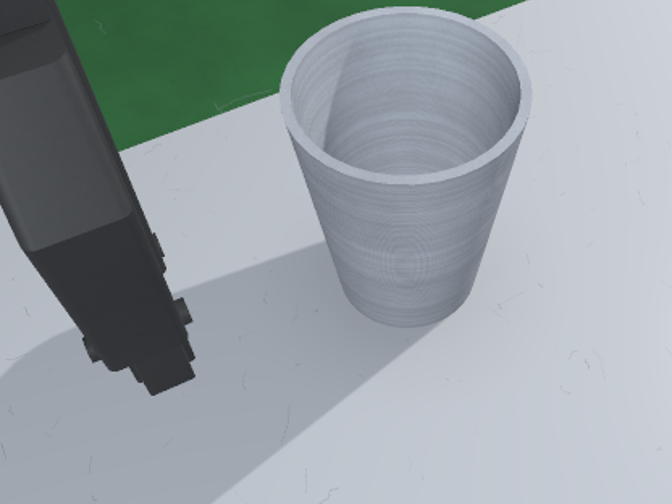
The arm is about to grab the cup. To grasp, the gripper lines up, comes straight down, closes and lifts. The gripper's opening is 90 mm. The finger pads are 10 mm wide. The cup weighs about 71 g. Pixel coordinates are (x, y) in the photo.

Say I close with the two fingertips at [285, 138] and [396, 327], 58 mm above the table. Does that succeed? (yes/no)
no
